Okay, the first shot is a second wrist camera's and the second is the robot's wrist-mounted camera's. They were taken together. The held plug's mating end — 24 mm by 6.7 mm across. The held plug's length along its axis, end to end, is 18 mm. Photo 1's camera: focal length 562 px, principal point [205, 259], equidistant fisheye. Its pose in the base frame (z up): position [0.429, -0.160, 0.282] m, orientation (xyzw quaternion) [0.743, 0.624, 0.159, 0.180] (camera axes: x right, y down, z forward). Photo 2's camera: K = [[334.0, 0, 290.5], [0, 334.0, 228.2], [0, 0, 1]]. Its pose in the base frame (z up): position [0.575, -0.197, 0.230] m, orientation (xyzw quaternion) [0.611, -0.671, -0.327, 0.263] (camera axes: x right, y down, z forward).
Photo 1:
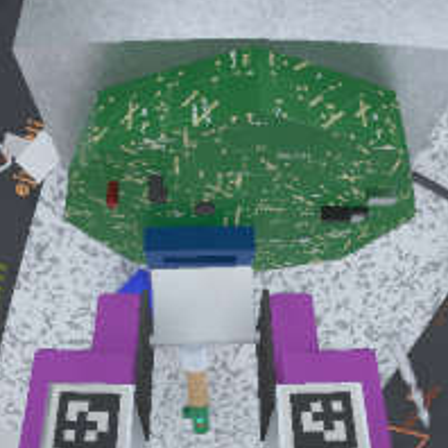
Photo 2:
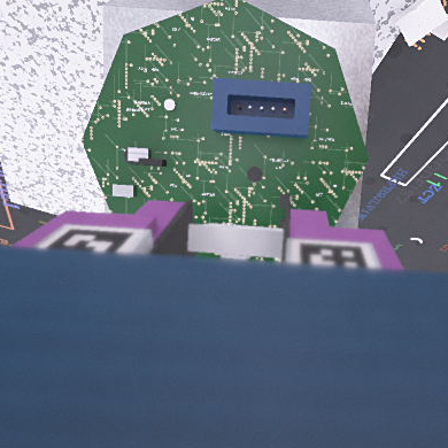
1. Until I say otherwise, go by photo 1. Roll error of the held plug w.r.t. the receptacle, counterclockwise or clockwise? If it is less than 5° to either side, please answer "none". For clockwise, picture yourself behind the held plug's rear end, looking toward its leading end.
none
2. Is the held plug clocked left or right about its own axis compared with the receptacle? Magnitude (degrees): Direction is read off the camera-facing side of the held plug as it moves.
0°
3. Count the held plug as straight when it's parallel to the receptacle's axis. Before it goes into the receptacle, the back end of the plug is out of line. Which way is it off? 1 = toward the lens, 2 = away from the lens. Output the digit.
2
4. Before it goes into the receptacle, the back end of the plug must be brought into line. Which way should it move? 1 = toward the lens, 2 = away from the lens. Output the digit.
1
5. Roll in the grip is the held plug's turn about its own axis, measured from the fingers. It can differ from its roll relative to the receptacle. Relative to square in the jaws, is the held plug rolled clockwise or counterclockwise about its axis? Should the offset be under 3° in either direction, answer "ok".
ok
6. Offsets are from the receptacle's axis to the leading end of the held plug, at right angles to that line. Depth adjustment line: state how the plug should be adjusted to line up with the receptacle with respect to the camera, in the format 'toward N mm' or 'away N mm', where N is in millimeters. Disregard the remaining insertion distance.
away 44.4 mm
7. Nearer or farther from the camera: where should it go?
farther
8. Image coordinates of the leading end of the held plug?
[202, 271]
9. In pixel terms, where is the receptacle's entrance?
[199, 259]
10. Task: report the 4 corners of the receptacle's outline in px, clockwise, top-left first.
[161, 256], [237, 255], [236, 263], [163, 264]
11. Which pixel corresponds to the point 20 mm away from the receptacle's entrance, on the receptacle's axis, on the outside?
[200, 319]
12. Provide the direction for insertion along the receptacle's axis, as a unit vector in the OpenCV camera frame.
[-0.02, -0.94, 0.34]
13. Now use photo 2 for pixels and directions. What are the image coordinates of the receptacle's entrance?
[261, 106]
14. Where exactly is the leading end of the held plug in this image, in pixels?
[245, 236]
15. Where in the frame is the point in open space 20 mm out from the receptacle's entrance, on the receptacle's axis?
[254, 91]
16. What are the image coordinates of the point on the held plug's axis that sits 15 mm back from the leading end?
[237, 240]
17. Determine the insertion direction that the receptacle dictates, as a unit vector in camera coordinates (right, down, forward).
[0.00, -0.13, 0.99]
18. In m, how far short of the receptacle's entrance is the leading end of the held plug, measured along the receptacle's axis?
0.0190 m
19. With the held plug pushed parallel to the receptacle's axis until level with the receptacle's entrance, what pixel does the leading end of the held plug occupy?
[252, 228]
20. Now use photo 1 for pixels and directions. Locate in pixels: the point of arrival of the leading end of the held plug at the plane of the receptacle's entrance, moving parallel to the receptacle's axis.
[201, 200]
